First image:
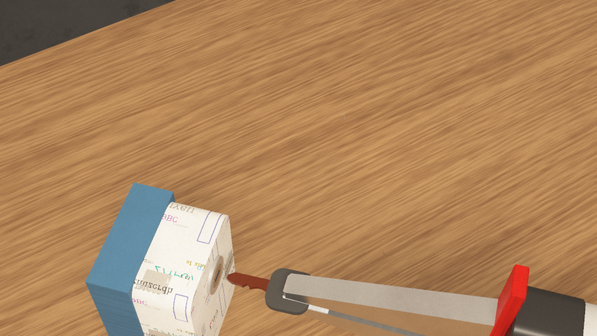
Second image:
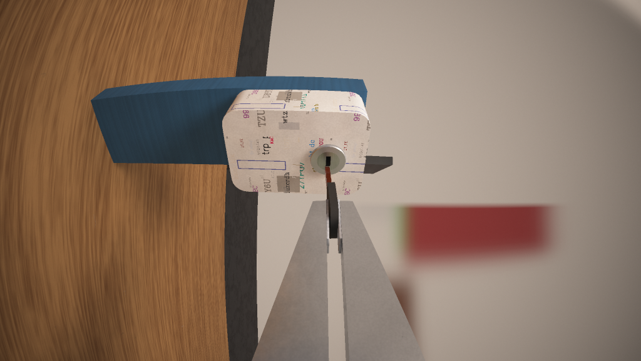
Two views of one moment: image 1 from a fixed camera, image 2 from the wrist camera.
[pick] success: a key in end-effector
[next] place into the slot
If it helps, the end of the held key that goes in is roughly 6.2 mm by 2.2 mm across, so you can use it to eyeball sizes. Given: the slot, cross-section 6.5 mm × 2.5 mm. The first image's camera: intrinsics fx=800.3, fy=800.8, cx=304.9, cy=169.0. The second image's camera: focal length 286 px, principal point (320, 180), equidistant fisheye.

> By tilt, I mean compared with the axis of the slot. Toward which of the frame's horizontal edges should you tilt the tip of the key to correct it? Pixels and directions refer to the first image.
Toward the top edge
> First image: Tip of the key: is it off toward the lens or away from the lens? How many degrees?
Away from the lens, 2.8°
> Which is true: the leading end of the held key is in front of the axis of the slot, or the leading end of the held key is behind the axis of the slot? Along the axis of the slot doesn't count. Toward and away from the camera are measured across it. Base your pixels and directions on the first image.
behind
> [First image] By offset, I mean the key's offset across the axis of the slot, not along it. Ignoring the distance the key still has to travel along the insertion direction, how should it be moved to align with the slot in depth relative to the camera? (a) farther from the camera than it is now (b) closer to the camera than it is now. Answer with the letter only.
b
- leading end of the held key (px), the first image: (227, 277)
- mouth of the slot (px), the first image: (217, 275)
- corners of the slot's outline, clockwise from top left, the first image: (219, 268), (219, 271), (215, 282), (214, 280)
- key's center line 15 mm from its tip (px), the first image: (257, 284)
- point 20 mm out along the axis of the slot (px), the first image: (257, 285)
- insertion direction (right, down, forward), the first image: [-0.96, -0.22, 0.14]
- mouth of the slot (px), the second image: (328, 161)
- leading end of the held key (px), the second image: (326, 167)
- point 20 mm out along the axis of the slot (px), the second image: (329, 185)
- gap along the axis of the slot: 5 mm
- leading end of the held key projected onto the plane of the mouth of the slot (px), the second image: (326, 162)
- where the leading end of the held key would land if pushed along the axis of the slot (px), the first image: (217, 275)
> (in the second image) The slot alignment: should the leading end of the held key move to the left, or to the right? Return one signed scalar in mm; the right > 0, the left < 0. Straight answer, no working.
1
